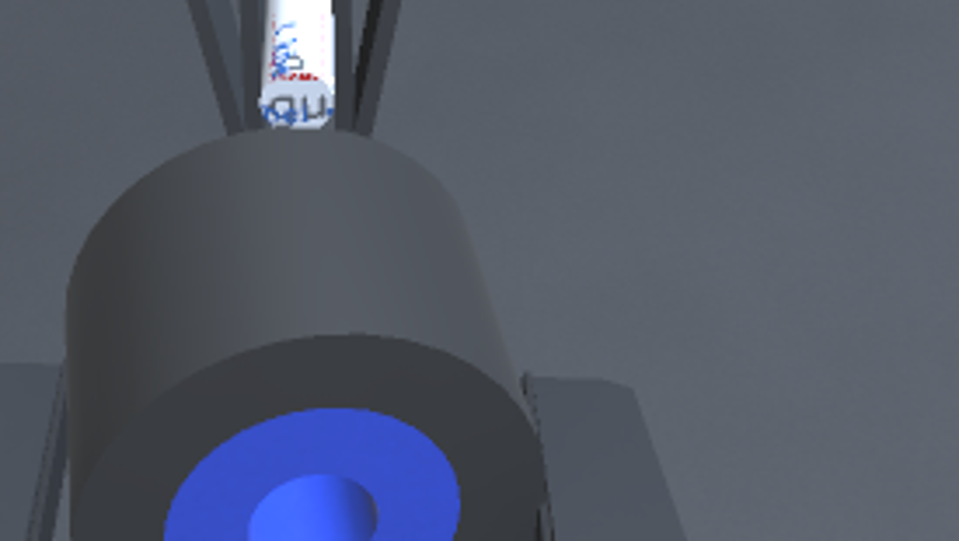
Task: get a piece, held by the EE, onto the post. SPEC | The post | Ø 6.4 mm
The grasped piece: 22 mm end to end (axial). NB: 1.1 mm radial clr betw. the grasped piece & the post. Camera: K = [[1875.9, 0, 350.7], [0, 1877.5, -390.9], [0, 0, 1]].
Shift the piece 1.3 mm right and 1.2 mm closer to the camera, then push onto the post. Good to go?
Not yet. Swing the piece's tail end 9° left, pivoting on its leading end. Then make that move, and guide it straight on.

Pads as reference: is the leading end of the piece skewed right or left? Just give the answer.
Left
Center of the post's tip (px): (297,102)
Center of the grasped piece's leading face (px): (273,292)
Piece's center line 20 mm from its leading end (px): (310,504)
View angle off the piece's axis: 42°
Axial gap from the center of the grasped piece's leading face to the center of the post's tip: 21.9 mm
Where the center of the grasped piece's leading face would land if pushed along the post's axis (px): (281,113)
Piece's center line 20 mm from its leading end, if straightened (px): (262,507)
